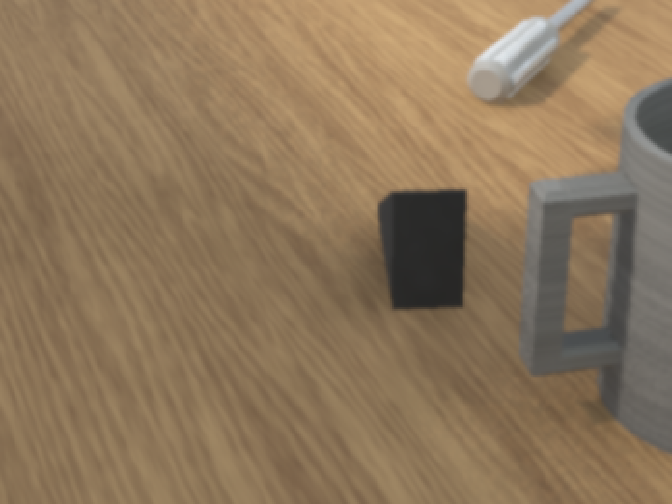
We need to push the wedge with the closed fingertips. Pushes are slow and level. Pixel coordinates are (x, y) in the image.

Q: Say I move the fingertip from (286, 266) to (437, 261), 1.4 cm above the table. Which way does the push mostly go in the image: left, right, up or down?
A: right

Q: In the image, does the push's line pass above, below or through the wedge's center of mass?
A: Below it

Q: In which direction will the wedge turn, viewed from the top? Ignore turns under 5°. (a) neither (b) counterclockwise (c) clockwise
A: b
